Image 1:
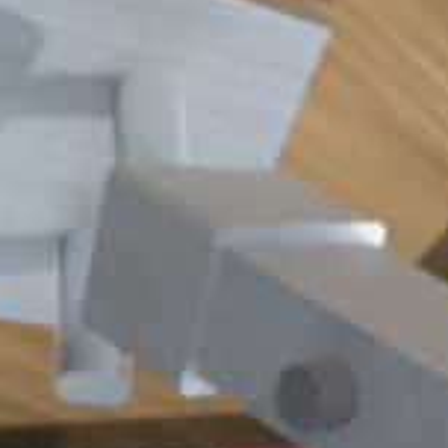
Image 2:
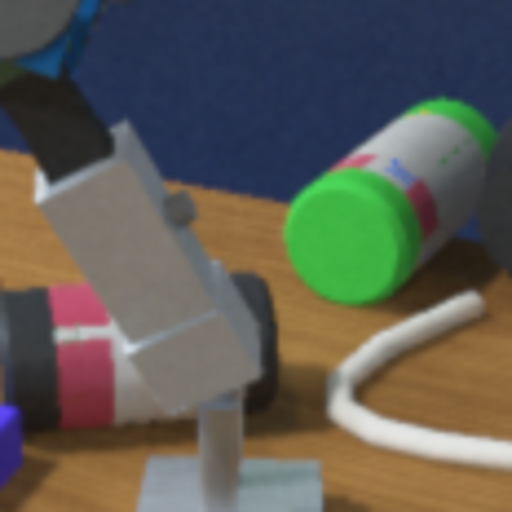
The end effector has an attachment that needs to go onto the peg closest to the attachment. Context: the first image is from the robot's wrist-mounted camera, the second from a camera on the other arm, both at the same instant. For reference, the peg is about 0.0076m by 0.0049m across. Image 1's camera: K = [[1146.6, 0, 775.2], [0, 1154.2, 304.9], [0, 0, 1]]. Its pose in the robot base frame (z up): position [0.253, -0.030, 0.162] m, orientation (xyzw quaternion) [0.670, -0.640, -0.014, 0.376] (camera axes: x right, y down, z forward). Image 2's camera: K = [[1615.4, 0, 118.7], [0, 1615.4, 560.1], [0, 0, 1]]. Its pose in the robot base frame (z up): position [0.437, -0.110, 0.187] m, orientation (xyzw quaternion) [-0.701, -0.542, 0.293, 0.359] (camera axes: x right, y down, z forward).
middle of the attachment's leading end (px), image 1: [186, 243]
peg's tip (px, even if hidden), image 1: [154, 226]
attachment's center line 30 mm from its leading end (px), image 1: [394, 369]
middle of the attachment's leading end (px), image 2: [212, 370]
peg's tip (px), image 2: [220, 405]
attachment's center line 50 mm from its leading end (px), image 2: [73, 149]
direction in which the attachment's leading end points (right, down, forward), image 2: [0.48, 0.64, 0.61]
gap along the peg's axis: 8.4 mm
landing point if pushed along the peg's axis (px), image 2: [211, 414]
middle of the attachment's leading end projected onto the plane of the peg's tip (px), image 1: [182, 194]
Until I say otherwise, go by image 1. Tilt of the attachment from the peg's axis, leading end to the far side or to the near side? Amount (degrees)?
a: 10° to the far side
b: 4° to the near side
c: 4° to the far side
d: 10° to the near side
a
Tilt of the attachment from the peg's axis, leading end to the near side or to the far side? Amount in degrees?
far side, 10°
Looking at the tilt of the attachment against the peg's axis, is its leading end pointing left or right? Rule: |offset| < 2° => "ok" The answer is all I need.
left
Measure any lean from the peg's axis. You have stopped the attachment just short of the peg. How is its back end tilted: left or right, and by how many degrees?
Right, 31°
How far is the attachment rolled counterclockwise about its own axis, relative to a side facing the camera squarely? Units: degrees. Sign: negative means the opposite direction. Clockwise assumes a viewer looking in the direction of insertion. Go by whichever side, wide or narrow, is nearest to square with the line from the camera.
29
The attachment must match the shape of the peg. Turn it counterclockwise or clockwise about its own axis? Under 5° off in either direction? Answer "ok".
ok
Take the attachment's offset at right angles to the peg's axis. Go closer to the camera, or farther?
Farther.
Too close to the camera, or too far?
Too close.
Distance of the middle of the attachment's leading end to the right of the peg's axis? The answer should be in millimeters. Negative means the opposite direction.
2.8
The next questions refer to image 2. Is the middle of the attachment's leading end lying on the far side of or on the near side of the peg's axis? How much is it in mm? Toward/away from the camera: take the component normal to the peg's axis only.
near side, 4.6 mm
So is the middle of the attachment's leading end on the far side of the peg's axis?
no
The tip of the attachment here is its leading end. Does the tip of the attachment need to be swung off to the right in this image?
No.
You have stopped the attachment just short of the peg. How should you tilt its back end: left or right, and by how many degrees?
Right, 27°
